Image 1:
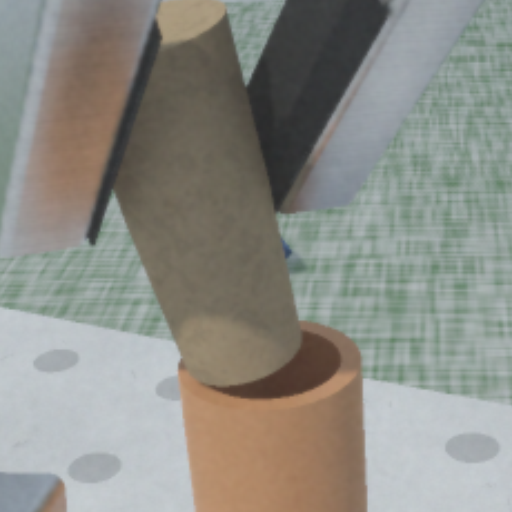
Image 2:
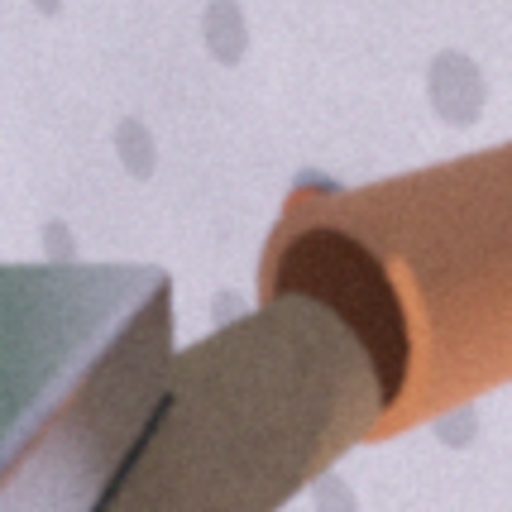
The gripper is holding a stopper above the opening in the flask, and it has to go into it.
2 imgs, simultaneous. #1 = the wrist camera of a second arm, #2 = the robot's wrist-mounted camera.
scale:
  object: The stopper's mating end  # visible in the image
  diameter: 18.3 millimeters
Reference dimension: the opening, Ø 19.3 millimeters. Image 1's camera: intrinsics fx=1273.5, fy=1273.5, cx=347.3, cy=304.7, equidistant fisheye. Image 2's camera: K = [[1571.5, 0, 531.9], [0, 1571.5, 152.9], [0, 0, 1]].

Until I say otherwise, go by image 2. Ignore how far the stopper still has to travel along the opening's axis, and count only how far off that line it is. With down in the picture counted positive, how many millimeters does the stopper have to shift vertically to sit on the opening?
-3.3 mm
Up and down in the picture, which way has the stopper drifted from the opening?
Down
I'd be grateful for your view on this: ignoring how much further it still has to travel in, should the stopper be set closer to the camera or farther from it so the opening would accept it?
closer
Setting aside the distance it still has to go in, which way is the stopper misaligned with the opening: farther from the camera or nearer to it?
Farther
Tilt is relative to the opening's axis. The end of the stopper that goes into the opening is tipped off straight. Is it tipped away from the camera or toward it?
toward
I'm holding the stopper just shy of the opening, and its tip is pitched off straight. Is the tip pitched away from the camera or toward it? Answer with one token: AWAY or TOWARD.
TOWARD
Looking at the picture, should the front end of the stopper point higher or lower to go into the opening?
lower
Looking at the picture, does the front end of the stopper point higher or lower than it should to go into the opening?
higher
